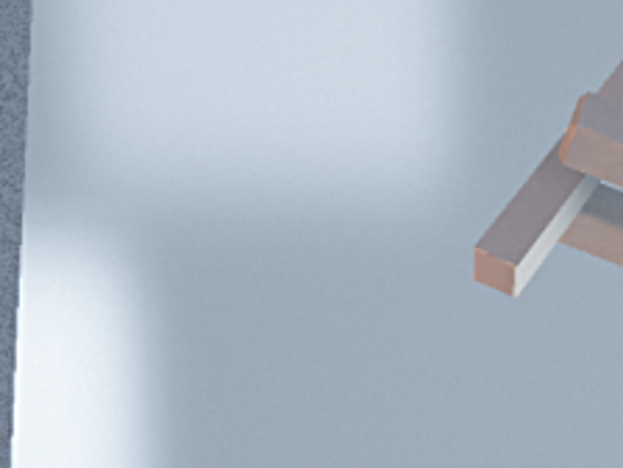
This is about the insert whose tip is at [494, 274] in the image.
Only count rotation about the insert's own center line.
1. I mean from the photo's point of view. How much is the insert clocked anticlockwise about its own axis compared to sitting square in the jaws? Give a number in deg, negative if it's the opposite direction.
11
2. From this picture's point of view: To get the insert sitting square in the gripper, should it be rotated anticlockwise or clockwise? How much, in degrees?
Clockwise, 11°
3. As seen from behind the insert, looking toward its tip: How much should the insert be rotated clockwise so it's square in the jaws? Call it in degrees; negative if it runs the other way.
-11
